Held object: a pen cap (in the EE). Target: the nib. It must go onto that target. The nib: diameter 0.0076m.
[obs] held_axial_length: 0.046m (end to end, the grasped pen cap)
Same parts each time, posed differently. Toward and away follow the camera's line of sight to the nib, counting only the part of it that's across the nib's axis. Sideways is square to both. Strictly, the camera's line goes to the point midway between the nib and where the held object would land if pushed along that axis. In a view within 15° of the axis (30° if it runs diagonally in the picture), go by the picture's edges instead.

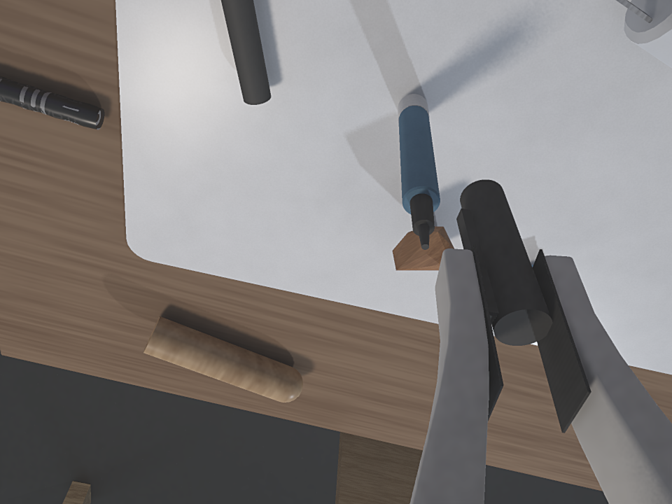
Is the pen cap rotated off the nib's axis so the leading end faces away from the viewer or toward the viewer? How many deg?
Toward, 1 degree

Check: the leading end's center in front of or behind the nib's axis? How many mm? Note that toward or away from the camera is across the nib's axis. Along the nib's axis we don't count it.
In front, 15.4 mm
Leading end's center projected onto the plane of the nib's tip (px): (481, 195)
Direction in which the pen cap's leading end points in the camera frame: [0.03, -0.67, 0.74]

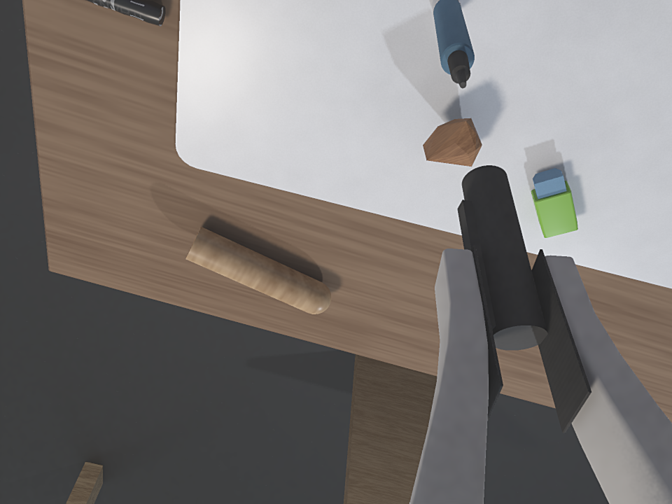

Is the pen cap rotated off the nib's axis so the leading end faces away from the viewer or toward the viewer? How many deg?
Toward, 13 degrees

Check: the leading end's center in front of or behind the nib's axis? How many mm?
Behind, 1.4 mm
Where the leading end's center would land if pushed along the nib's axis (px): (464, 88)
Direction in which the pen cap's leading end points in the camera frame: [0.01, -0.81, 0.59]

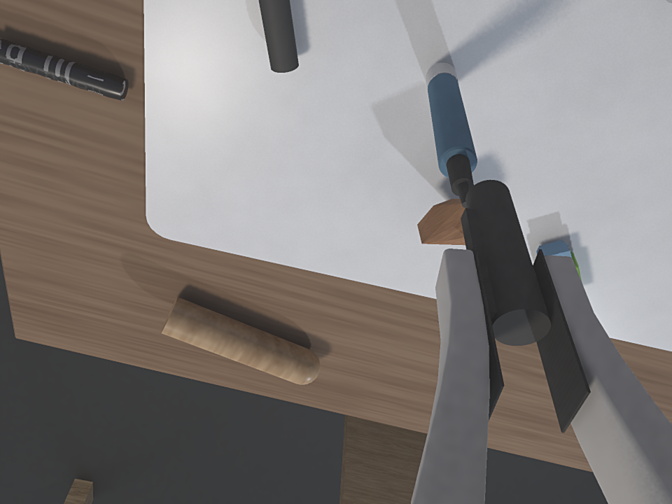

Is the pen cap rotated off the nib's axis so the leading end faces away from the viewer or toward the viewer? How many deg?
0 degrees

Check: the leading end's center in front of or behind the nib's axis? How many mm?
In front, 7.0 mm
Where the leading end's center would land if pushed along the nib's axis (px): (483, 180)
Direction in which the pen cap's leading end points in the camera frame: [0.07, -0.67, 0.74]

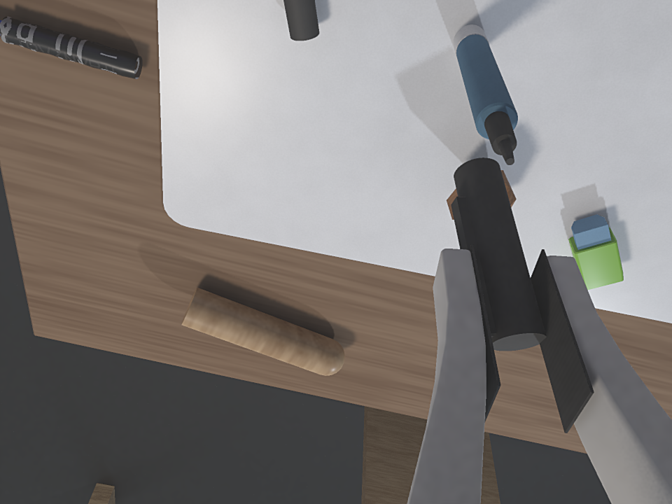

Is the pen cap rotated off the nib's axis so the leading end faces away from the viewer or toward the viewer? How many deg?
Toward, 21 degrees

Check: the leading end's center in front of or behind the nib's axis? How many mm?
In front, 6.5 mm
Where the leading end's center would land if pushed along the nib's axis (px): (472, 153)
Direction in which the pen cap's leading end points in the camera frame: [-0.07, -0.88, 0.48]

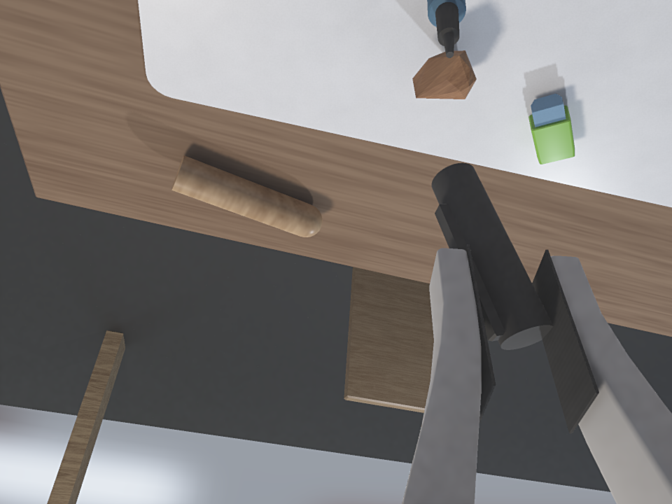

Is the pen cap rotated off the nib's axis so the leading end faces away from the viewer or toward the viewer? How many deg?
Toward, 5 degrees

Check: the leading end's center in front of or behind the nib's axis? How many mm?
Behind, 1.9 mm
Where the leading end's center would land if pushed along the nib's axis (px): (445, 60)
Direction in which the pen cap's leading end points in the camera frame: [-0.23, -0.82, 0.53]

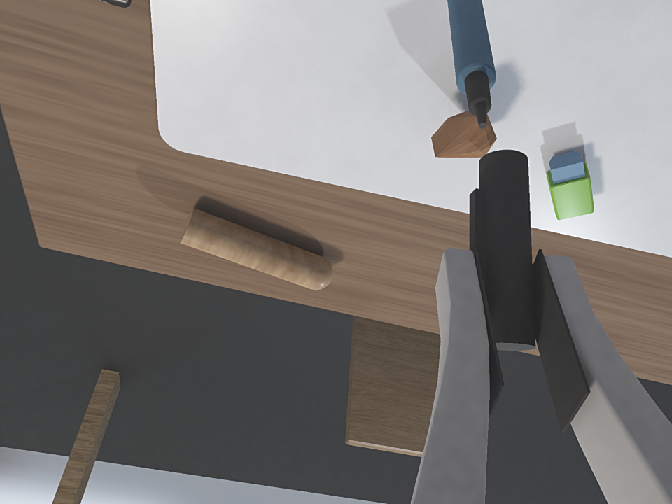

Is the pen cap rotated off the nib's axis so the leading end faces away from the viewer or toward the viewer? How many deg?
Toward, 18 degrees

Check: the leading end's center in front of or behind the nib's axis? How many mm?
In front, 10.8 mm
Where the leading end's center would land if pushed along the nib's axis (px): (491, 93)
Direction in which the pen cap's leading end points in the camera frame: [0.08, -0.95, 0.30]

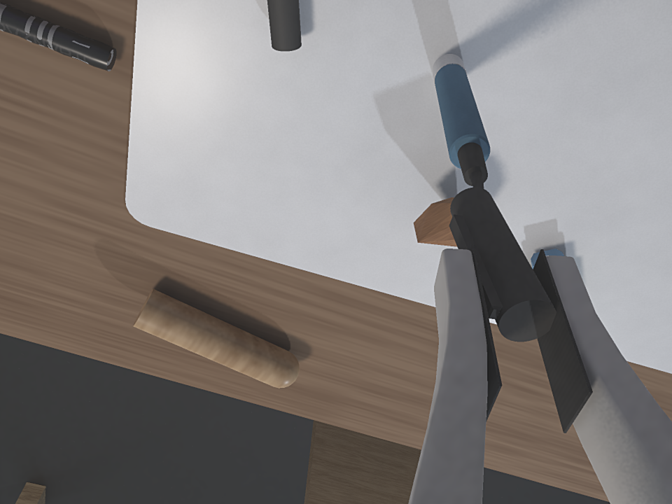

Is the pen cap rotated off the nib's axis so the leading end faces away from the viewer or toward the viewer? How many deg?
Away, 2 degrees

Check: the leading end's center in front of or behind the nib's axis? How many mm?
Behind, 1.4 mm
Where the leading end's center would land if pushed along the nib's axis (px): (470, 200)
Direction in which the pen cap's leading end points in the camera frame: [-0.04, -0.59, 0.81]

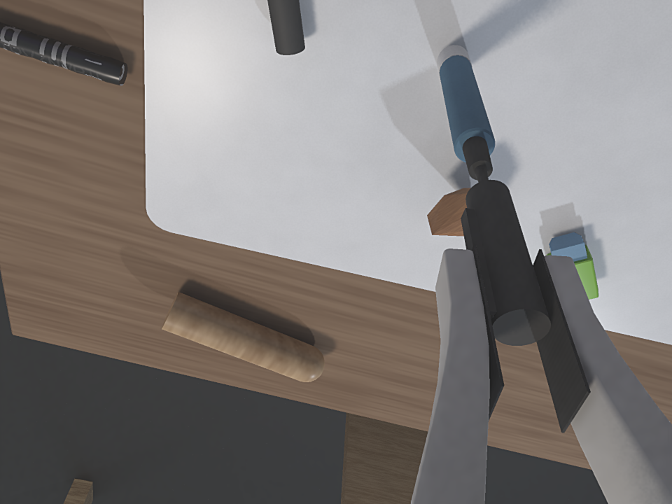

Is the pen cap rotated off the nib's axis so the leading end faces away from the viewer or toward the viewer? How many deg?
0 degrees

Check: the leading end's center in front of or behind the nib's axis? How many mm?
0.0 mm
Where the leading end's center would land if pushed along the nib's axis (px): (485, 188)
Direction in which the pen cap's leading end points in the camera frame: [0.07, -0.67, 0.74]
